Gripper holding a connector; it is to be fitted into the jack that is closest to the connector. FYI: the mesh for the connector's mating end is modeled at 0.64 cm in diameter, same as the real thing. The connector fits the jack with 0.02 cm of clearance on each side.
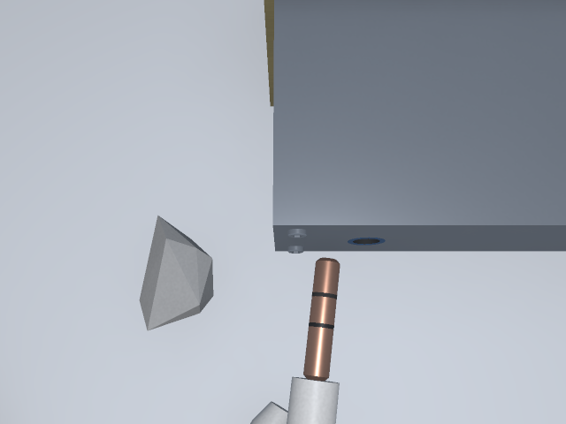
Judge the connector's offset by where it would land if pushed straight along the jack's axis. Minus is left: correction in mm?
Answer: 9.7 mm

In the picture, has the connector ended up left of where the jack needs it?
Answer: Yes

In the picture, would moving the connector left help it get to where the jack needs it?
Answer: No

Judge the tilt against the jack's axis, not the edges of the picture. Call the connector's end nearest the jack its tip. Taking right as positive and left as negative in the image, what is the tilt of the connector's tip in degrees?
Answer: 7°

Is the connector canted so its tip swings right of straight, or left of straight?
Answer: Right

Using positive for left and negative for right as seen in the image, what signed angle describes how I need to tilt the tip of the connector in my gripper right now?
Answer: 7°

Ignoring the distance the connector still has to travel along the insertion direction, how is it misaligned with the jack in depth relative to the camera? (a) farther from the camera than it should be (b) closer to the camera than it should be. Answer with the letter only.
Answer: a
